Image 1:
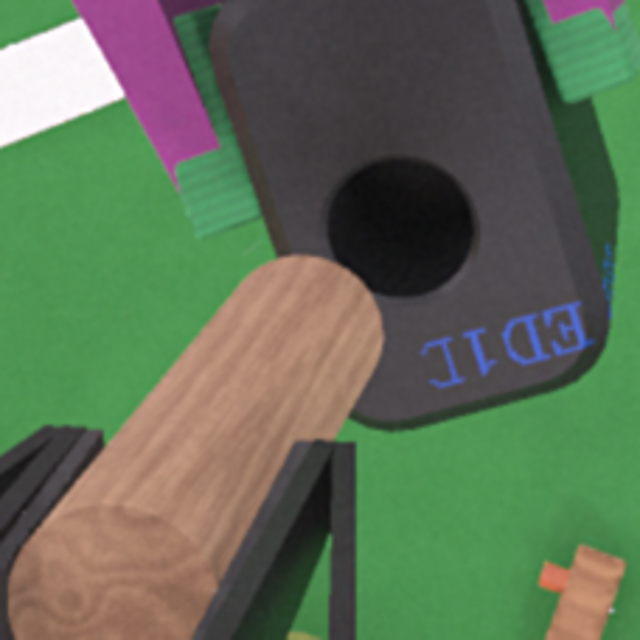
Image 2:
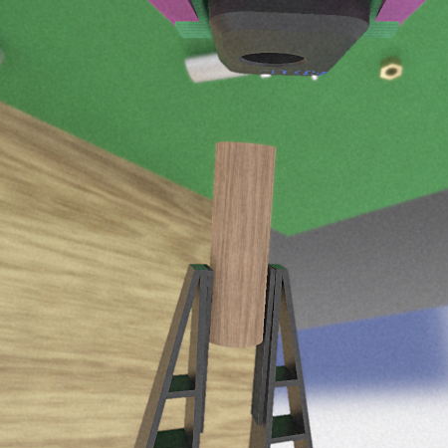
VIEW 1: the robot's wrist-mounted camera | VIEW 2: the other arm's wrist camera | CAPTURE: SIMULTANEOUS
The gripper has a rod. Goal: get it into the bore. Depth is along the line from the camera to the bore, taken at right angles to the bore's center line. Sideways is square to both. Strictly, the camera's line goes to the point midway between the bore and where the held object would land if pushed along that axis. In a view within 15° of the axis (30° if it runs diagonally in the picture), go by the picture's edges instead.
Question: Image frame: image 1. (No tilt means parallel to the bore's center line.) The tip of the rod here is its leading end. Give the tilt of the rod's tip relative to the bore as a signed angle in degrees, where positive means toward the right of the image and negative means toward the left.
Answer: +4.8°

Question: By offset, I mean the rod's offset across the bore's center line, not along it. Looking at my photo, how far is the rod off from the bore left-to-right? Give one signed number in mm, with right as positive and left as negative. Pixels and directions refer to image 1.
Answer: -4.2 mm

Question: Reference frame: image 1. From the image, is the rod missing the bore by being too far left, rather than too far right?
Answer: Yes

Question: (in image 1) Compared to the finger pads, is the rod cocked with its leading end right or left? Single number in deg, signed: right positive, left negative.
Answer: 0.5

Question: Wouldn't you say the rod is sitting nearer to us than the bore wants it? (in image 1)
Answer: No

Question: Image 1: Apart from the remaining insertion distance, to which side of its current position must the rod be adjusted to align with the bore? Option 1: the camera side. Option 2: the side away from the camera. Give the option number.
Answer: 1
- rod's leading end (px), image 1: (303, 332)
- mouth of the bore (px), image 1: (399, 231)
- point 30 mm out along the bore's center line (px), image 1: (344, 379)
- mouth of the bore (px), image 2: (272, 60)
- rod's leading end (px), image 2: (246, 145)
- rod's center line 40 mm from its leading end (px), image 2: (235, 325)
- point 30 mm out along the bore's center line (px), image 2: (271, 203)
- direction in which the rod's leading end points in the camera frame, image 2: [0.07, -0.99, -0.12]
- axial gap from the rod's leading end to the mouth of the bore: 17.6 mm
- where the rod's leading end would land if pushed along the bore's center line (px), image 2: (246, 59)
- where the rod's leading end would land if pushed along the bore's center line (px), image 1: (340, 250)
